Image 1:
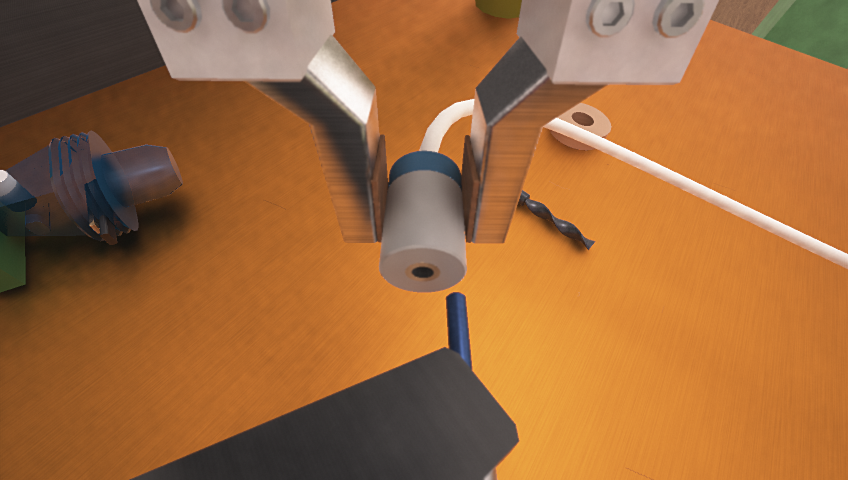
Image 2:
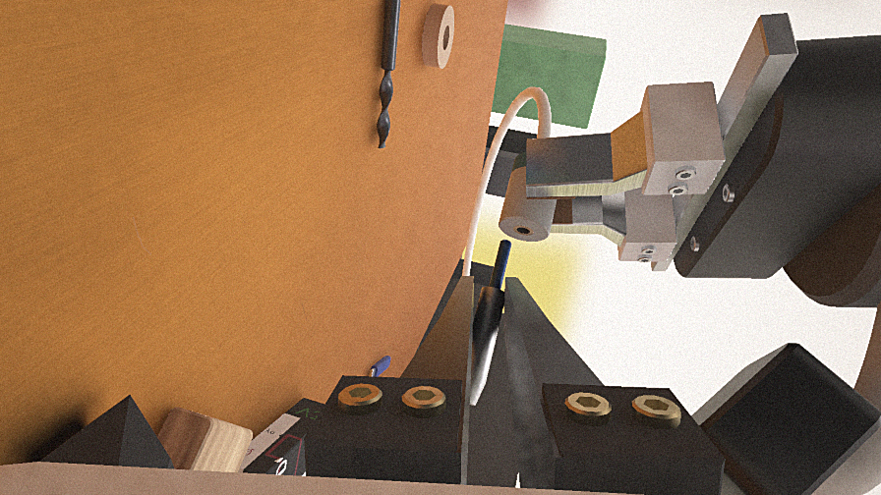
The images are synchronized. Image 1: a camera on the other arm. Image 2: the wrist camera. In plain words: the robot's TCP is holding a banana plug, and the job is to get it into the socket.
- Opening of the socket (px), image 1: (422, 272)
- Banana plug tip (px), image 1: (455, 295)
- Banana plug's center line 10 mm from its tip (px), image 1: (459, 344)
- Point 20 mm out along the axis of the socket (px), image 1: (419, 382)
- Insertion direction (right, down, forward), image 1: [0.02, -0.80, 0.60]
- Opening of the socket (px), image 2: (523, 230)
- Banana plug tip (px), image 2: (506, 241)
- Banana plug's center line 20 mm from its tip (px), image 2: (492, 297)
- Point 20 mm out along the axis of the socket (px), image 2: (510, 287)
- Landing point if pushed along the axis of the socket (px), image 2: (507, 236)
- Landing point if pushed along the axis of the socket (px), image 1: (455, 287)
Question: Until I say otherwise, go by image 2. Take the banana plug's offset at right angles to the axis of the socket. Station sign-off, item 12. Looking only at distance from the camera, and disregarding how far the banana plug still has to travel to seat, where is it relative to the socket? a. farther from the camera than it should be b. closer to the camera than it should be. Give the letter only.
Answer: a
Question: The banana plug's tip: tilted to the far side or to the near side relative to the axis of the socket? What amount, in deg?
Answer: 2 degrees to the near side
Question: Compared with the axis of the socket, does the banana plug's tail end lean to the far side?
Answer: Yes
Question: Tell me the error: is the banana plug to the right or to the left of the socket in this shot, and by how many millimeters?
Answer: To the left, 4.5 millimeters
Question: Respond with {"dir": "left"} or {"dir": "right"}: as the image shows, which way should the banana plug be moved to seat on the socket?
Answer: {"dir": "right"}
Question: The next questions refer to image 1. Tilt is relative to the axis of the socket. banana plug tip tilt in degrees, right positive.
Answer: -2
